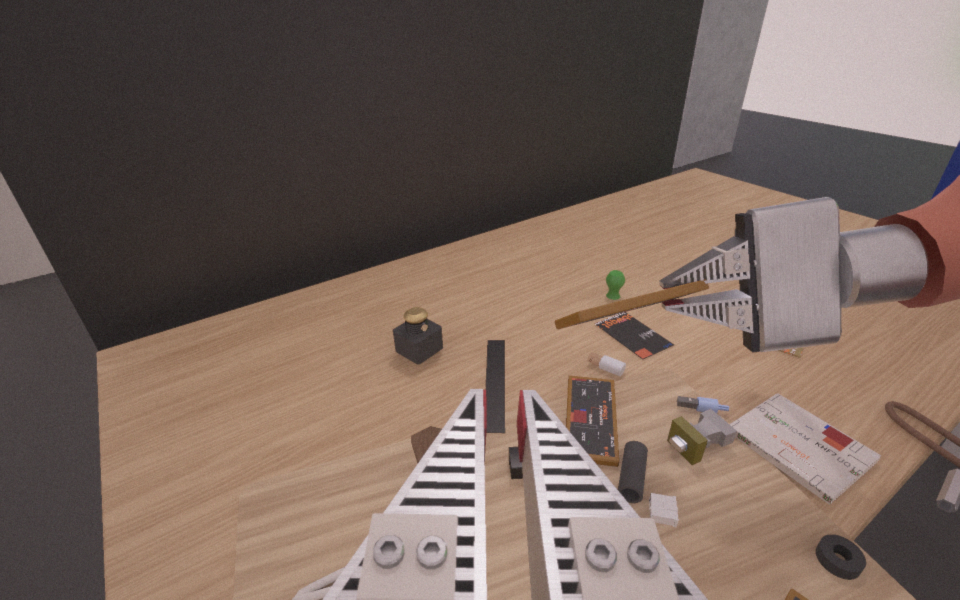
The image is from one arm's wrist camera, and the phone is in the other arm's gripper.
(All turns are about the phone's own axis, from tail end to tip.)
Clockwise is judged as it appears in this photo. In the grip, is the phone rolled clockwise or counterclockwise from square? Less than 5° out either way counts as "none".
Counterclockwise

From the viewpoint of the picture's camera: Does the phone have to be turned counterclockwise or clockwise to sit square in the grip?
Clockwise

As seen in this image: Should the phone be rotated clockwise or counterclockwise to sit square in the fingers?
Clockwise
